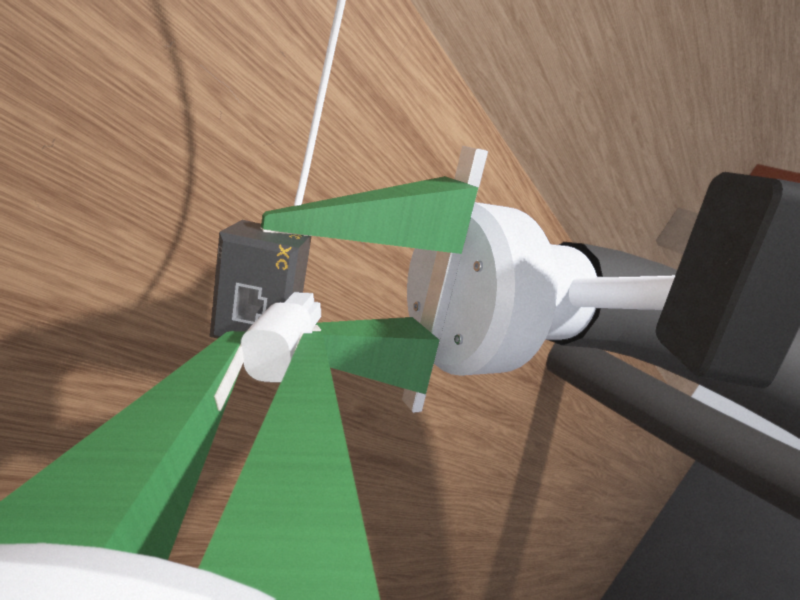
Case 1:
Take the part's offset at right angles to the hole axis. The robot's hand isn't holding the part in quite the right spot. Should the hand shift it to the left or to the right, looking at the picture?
It should shift it to the left.

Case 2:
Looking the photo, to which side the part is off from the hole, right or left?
Right

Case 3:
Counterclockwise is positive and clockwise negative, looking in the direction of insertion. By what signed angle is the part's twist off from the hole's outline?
+12°

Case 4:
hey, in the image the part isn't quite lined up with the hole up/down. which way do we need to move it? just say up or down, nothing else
up

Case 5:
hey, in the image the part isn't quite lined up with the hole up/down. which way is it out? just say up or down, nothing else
down

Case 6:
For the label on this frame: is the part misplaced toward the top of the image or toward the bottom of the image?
Bottom

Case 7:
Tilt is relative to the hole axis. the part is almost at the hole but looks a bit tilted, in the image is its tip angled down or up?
its tip is angled up.

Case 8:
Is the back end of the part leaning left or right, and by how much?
Left, 7°
